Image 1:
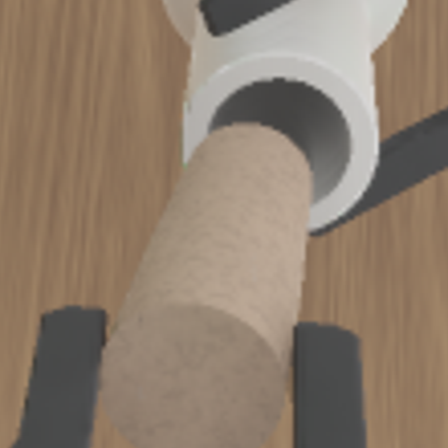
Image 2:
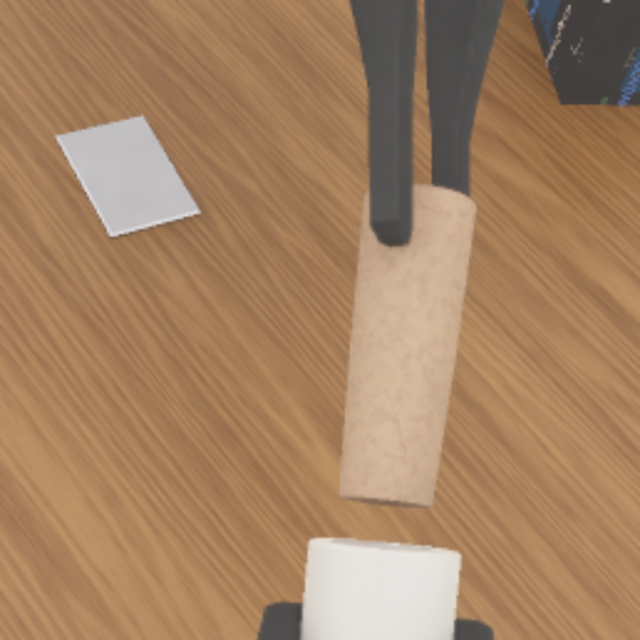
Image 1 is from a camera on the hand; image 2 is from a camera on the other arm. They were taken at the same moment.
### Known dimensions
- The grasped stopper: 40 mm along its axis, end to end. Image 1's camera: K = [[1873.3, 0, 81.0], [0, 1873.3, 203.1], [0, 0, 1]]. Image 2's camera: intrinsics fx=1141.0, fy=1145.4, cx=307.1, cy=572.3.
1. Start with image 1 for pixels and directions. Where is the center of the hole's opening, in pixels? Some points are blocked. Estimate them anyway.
(278, 146)
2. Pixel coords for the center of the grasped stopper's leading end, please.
(248, 182)
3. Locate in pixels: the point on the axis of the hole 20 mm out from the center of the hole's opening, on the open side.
(275, 231)
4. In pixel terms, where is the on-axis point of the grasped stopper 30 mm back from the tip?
(207, 328)
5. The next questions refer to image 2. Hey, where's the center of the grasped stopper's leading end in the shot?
(385, 502)
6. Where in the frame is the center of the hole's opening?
(384, 545)
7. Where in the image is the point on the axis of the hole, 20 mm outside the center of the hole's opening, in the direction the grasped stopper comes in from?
(399, 390)
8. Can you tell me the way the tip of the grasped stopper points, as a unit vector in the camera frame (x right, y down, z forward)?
[-0.12, 0.99, 0.00]
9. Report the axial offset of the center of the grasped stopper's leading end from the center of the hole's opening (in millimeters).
5.5 mm
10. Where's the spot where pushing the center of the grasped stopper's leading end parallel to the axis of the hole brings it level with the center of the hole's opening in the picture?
(381, 544)
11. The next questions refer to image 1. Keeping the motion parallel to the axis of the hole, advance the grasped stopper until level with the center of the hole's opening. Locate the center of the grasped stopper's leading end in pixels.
(249, 160)
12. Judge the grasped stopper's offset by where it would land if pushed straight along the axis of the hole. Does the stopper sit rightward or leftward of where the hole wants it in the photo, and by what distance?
Leftward, 2.7 mm
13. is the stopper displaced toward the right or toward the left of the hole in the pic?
toward the left
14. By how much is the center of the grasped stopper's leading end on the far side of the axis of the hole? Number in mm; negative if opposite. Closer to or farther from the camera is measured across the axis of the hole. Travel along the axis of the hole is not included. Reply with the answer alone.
1.7
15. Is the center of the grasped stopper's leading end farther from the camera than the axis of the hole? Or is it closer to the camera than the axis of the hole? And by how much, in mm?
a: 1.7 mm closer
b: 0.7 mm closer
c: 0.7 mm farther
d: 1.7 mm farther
d
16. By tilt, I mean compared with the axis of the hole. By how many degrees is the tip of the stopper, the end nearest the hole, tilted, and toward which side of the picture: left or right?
4.9° to the right
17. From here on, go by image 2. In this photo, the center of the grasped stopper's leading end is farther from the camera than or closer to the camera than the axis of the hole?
farther
